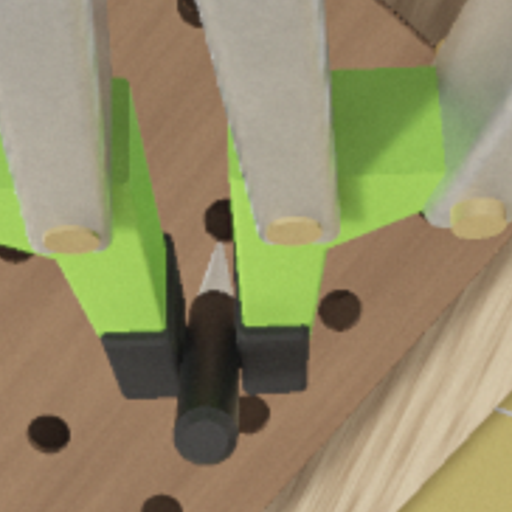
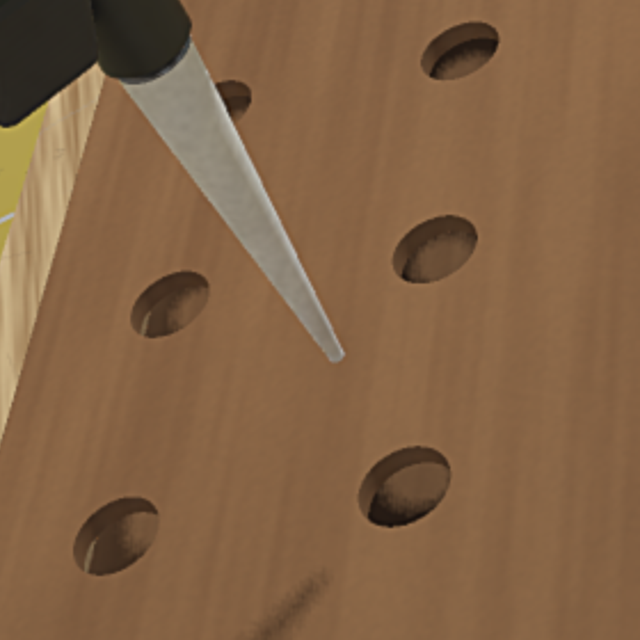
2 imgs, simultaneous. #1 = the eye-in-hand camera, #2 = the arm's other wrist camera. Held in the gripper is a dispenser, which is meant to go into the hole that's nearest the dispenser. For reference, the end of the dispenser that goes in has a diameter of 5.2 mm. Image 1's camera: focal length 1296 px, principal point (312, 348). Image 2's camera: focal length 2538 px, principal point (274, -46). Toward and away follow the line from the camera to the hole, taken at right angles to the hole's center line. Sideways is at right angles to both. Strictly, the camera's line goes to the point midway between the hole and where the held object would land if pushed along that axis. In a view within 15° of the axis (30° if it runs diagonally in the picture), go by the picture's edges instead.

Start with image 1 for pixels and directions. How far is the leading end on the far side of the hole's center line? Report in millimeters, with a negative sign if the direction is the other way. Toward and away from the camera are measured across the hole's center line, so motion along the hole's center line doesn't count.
+0.3
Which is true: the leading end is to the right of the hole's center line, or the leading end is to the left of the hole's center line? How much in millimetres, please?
0.7 mm left
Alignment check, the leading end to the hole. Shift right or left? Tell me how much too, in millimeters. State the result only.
0.7 mm right
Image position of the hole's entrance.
(226, 221)
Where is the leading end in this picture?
(219, 246)
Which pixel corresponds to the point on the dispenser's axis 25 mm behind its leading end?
(215, 302)
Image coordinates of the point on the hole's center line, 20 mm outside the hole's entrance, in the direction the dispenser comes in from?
(223, 259)
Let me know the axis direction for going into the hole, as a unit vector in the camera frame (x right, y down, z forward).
[-0.04, -0.35, 0.93]
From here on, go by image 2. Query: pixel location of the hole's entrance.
(404, 486)
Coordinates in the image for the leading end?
(337, 356)
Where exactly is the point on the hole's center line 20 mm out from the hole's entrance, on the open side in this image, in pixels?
(288, 296)
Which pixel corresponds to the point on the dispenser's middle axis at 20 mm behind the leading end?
(210, 150)
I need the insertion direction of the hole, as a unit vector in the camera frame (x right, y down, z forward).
[0.41, 0.74, 0.54]
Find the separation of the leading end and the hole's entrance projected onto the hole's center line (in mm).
13.1
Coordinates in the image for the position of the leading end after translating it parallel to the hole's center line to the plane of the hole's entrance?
(410, 478)
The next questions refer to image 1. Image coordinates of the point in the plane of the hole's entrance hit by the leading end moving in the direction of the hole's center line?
(221, 222)
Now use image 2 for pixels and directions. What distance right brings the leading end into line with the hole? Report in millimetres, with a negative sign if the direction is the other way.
-0.7
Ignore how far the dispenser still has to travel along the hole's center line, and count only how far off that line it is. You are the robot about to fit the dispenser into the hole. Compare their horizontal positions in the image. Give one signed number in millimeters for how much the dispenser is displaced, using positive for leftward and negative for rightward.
-0.7 mm
